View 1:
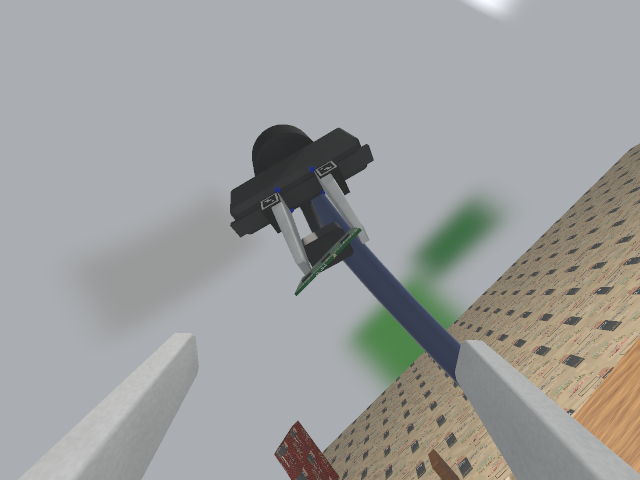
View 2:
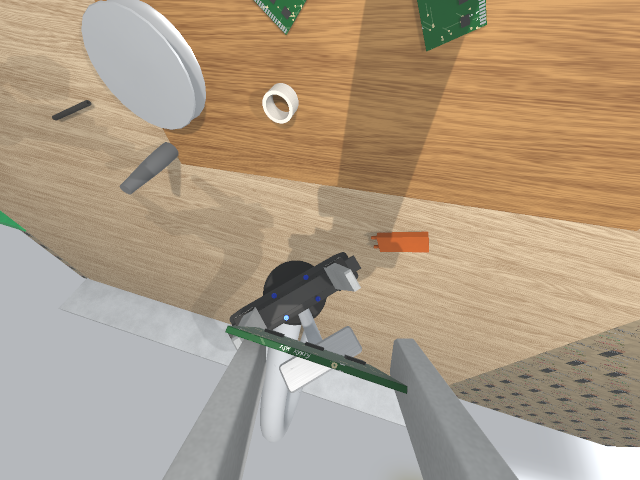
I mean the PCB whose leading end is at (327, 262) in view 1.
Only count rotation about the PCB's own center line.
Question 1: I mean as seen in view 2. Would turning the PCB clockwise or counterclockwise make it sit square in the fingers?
Counterclockwise
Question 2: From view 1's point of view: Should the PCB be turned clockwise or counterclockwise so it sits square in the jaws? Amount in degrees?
Clockwise, 16°
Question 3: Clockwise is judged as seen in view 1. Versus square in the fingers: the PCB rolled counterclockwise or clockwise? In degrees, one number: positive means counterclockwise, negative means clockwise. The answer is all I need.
16
